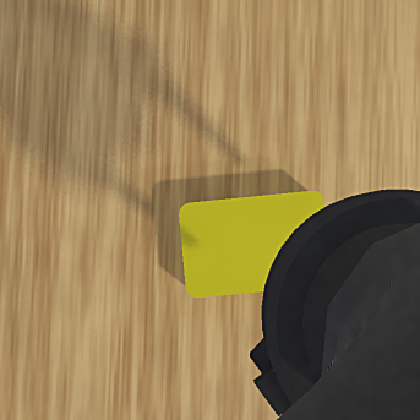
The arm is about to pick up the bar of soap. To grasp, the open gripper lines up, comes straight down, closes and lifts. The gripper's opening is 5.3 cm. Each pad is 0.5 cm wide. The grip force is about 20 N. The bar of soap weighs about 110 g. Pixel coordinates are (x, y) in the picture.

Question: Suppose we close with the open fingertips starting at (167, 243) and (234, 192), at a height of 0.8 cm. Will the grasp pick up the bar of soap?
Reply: No.
